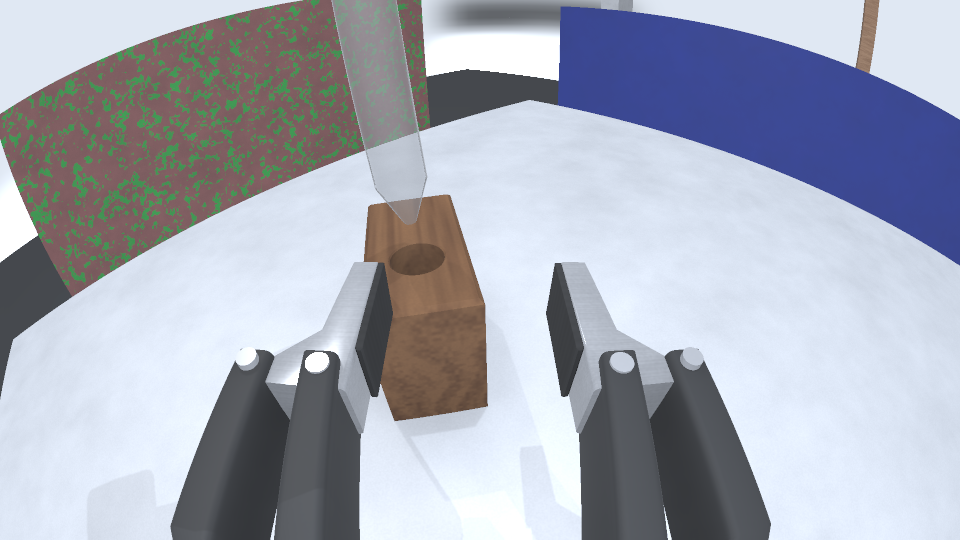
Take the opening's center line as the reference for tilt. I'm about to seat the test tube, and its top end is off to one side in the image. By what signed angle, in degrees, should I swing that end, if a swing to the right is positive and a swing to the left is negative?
5°
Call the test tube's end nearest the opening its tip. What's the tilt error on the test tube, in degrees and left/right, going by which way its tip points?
5° right
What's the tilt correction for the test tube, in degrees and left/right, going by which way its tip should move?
5° left
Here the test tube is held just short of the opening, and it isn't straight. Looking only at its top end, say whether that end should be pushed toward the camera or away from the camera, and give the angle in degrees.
Away from the camera, 2°
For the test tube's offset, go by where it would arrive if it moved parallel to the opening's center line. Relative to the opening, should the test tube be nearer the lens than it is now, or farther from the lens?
Nearer
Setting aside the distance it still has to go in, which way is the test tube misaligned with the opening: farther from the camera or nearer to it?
Farther
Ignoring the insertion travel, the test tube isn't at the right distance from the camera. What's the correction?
Bring it closer to the camera.
